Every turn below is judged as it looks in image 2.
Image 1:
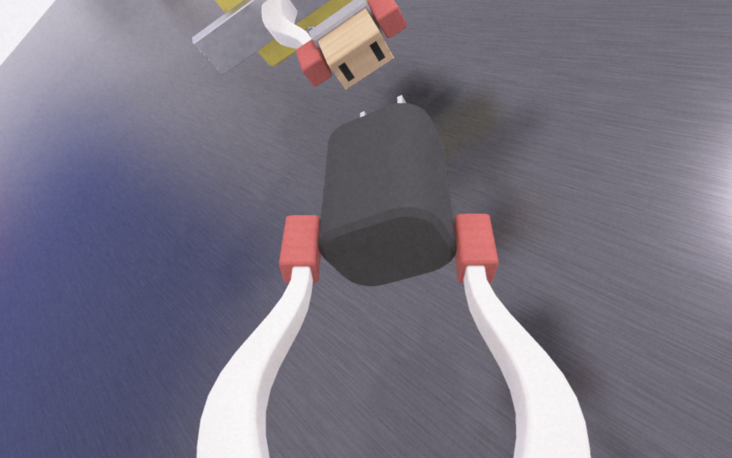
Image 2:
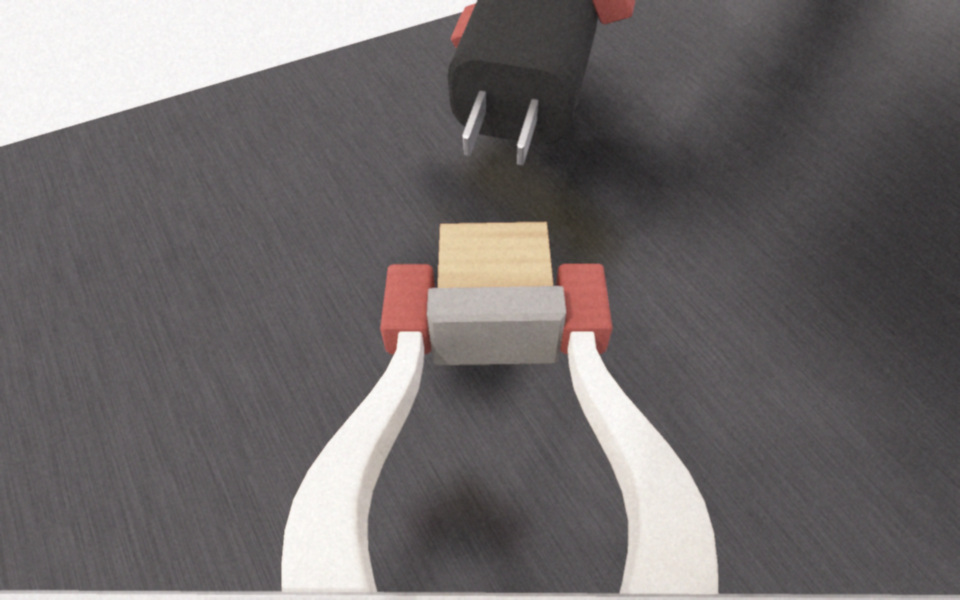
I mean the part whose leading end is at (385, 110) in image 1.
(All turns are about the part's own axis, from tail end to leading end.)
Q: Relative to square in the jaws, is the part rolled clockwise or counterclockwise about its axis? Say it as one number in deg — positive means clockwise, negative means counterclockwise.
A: 26
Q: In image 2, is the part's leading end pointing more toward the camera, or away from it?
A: toward
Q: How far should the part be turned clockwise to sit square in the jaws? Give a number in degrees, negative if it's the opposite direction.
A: -26
